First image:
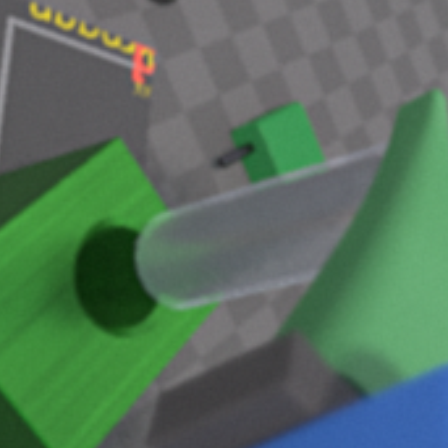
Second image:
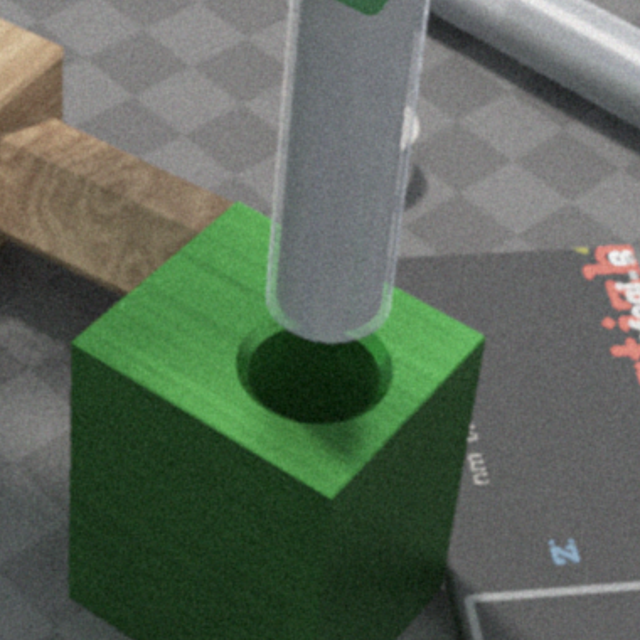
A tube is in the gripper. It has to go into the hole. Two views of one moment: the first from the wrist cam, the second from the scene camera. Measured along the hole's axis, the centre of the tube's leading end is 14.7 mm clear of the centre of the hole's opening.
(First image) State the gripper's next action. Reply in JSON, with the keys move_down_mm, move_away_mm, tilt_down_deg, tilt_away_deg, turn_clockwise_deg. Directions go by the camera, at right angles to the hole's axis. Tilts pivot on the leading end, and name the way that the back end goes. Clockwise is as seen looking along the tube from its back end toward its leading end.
{"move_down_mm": 0.8, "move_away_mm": -0.6, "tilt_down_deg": 2, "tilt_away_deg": 3, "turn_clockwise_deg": 0}
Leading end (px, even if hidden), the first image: [176, 260]
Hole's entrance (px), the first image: [127, 275]
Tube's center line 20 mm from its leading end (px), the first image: [242, 242]
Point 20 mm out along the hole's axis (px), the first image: [193, 260]
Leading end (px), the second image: [327, 304]
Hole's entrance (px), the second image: [314, 365]
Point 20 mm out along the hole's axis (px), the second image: [324, 280]
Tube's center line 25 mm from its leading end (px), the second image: [340, 184]
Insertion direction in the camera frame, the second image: [-0.09, 0.77, 0.63]
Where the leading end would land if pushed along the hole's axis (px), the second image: [320, 366]
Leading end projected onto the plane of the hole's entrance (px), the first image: [128, 270]
